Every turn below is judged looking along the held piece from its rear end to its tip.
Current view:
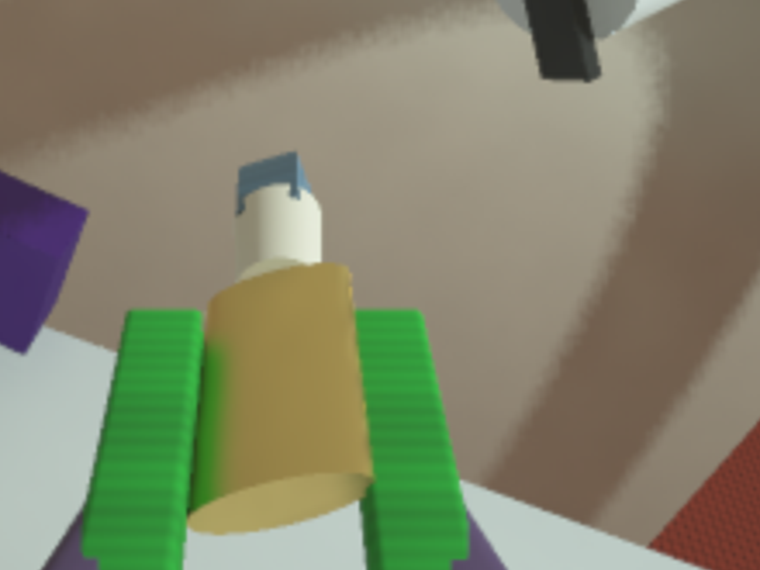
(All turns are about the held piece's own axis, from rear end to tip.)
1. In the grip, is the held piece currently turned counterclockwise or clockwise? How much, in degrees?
Counterclockwise, 18°

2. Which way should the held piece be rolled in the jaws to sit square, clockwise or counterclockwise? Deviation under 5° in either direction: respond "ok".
Clockwise
